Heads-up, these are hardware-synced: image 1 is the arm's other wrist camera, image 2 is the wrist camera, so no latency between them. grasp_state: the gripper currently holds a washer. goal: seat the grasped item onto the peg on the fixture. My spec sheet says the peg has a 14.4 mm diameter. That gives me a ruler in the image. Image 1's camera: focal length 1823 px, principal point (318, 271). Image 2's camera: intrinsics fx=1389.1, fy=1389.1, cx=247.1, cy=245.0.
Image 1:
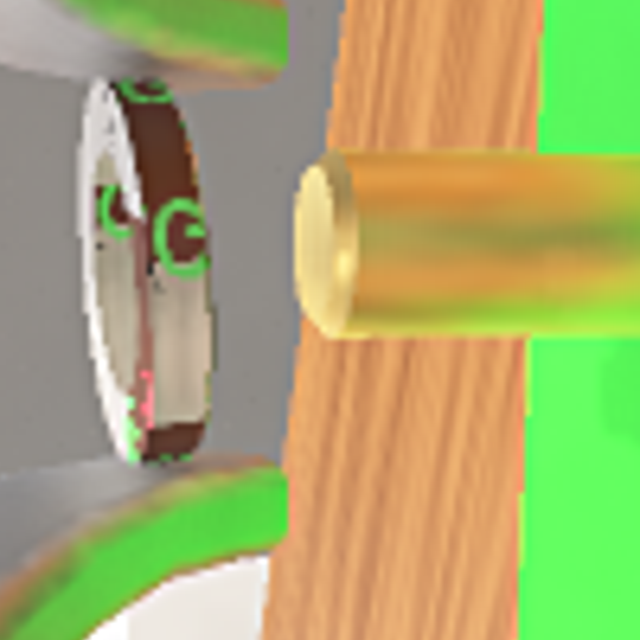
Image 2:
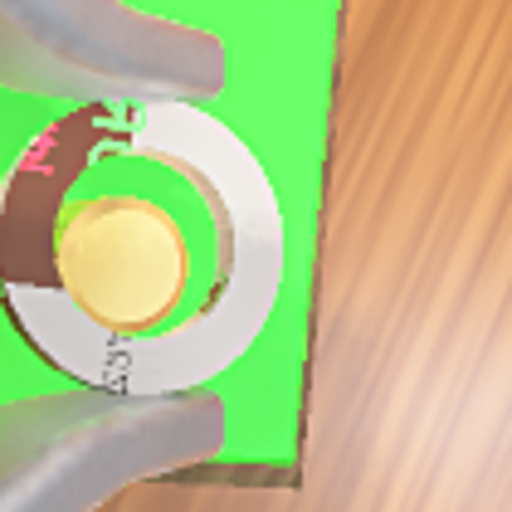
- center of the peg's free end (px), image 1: (313, 243)
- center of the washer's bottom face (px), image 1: (169, 268)
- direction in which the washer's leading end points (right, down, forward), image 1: [0.96, -0.08, 0.27]
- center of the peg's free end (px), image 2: (127, 265)
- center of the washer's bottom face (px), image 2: (132, 247)
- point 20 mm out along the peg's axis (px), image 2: (200, 268)
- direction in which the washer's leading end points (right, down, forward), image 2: [-0.40, 0.08, 0.91]
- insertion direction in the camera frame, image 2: [-0.41, 0.00, 0.91]
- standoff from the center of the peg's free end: 11.7 mm
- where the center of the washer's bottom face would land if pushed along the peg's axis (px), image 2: (94, 247)
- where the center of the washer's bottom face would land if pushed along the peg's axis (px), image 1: (326, 268)
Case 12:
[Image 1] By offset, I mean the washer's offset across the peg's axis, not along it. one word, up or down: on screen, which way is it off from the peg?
down
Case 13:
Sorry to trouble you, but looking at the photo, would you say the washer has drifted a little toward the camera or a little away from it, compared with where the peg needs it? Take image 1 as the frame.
toward
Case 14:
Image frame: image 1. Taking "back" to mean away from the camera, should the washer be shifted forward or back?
back
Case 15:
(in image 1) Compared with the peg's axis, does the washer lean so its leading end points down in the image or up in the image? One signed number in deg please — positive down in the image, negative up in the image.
-5
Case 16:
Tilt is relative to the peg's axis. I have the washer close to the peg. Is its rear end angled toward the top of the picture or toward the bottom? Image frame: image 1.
Bottom
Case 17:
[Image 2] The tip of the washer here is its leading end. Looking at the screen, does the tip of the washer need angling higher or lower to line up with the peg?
Higher
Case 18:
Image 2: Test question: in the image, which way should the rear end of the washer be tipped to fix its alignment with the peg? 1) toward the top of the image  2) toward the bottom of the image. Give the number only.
2
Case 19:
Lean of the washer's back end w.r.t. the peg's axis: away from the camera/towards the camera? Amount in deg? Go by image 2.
0°
